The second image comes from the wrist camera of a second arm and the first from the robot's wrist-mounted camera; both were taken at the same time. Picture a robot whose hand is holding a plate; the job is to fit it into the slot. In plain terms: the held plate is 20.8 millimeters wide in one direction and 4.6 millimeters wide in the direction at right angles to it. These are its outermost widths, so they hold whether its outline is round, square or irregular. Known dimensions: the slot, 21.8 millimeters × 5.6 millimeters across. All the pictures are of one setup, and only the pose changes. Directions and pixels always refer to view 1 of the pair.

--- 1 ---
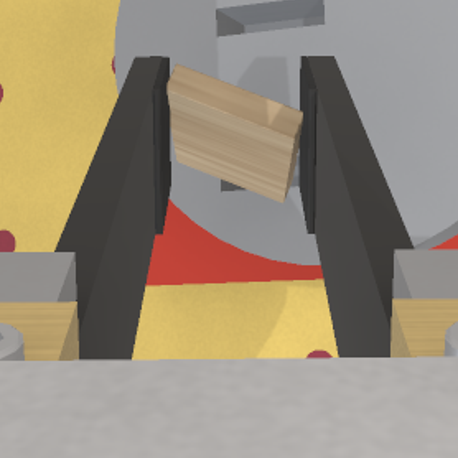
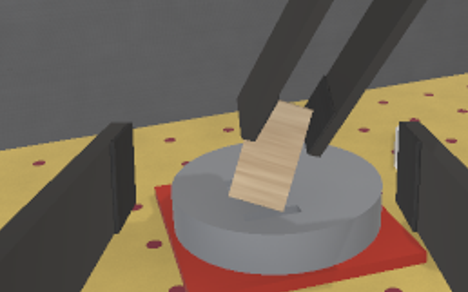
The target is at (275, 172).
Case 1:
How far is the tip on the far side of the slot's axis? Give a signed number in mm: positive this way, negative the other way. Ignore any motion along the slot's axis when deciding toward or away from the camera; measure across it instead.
5.8
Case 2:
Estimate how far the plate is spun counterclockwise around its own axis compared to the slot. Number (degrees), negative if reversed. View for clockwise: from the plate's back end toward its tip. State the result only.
-22.1
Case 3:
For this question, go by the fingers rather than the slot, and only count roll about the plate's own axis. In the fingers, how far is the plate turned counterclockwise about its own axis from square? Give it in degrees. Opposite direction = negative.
-22.3
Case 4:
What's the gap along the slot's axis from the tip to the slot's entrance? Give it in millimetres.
5.3 mm

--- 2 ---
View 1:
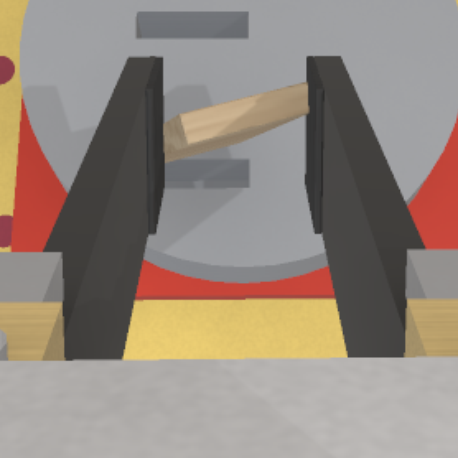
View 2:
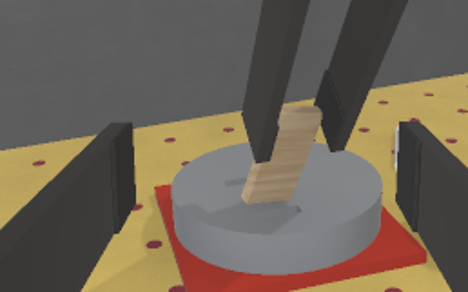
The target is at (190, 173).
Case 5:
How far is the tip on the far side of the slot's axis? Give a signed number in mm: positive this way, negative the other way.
4.4
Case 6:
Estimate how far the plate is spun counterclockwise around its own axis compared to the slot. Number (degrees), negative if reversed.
17.7
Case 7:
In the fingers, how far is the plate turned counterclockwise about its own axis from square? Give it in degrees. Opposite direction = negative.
16.3
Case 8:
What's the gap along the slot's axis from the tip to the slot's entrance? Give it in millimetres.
4.2 mm

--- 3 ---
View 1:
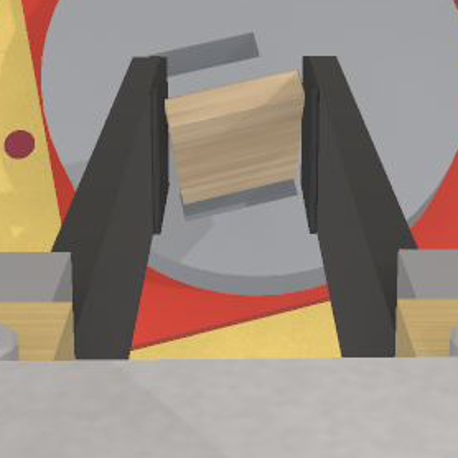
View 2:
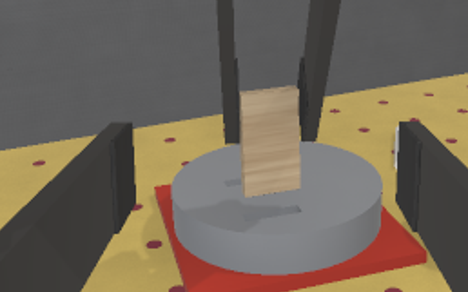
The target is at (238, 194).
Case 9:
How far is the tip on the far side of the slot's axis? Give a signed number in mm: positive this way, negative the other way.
-0.2
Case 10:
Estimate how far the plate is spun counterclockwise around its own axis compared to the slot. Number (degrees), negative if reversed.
0.0
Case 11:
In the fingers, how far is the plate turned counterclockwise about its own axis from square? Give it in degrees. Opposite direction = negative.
13.4
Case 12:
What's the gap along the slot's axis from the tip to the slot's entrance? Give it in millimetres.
9.5 mm

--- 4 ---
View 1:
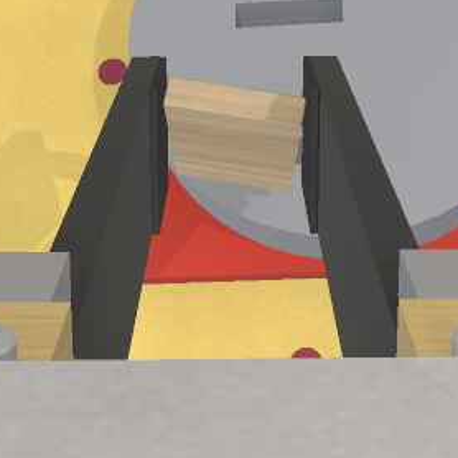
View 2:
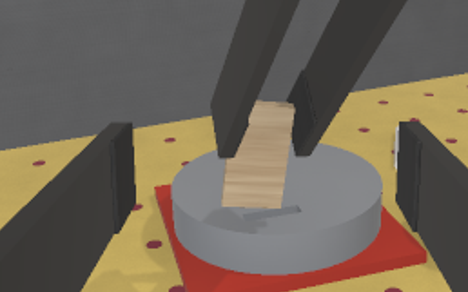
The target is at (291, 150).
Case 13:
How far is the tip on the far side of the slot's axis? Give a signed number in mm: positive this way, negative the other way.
-3.8
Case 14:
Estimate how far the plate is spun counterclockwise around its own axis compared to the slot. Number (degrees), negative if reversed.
-9.8
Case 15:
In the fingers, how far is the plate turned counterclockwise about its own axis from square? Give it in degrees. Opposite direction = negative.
-9.8
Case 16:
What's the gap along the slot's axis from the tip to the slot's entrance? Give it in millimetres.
8.8 mm

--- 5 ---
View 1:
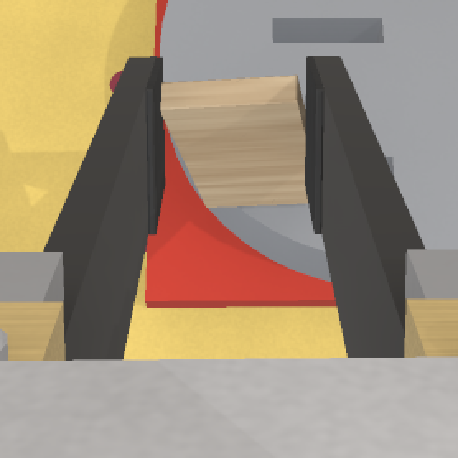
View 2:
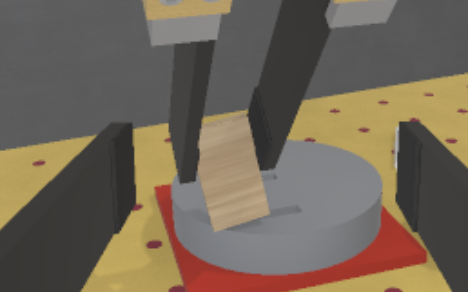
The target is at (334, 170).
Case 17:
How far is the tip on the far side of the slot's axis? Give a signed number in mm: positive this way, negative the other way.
-7.6
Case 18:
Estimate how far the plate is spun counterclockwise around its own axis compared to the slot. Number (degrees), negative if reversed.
-1.5
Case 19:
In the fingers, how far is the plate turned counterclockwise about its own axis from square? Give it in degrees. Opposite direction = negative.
-1.7
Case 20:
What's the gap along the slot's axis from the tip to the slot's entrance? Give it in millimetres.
2.2 mm

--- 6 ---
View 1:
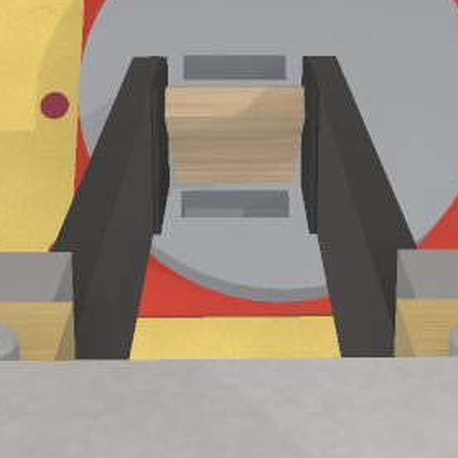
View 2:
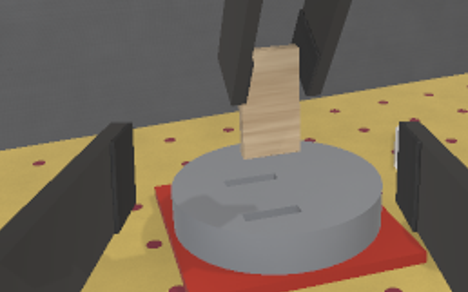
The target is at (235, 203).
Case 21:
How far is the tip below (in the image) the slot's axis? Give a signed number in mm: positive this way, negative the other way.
0.0
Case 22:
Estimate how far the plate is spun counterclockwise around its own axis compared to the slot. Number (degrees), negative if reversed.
0.0
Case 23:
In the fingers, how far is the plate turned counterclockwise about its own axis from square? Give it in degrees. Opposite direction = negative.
0.0
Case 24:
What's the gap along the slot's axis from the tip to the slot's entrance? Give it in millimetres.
24.5 mm
